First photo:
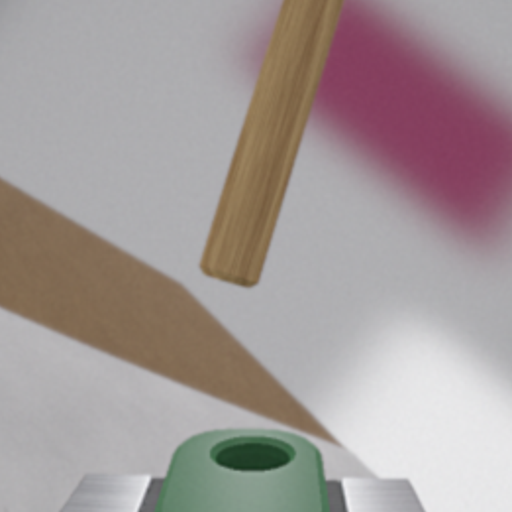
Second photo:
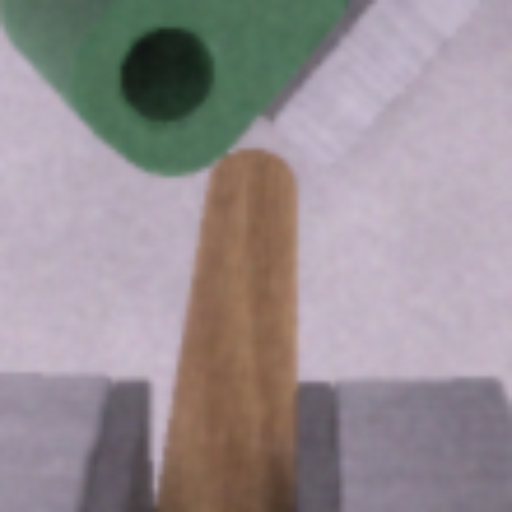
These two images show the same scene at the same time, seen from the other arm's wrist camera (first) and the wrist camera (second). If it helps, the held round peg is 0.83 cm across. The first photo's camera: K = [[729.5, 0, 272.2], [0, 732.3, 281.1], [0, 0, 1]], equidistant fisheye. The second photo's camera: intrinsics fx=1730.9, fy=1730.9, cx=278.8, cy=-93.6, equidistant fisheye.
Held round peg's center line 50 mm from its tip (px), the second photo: (231, 433)
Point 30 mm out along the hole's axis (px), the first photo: (252, 231)
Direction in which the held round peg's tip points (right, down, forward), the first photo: [-0.29, 0.96, -0.06]

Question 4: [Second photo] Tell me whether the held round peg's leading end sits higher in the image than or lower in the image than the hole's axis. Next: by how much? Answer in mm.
Lower, 4.6 mm

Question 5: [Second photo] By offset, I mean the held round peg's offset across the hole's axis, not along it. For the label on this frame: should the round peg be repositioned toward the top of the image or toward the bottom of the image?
Top
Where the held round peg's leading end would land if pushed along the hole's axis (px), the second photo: (174, 119)

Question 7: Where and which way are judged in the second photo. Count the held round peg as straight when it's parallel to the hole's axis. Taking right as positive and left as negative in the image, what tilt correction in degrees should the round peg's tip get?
-22°

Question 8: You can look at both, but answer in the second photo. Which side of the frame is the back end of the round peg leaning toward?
Left
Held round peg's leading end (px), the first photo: (226, 281)
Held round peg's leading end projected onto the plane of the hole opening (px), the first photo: (228, 443)
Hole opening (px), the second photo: (170, 76)
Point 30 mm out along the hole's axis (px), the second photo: (275, 163)
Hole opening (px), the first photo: (252, 452)
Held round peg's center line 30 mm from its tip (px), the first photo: (291, 71)
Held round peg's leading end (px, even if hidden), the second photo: (252, 188)

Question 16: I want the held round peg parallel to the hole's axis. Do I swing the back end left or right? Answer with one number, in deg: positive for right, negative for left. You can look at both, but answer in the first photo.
-17

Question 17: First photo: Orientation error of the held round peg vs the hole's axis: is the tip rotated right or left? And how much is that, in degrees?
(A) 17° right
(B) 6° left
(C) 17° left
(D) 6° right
C

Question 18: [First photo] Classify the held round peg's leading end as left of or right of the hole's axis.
Left

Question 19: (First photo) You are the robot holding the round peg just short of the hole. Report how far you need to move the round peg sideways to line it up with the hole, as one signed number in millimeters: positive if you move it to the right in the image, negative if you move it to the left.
+3.3 mm

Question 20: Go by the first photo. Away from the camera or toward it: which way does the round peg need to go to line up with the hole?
toward

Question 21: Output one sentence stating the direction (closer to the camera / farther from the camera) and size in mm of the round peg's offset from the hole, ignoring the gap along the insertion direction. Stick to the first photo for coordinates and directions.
The round peg is 3.2 mm farther from the camera.
